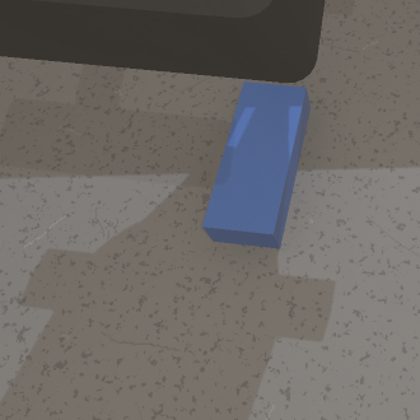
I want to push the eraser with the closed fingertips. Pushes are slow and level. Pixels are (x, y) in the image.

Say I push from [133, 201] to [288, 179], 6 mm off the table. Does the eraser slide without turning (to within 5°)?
No
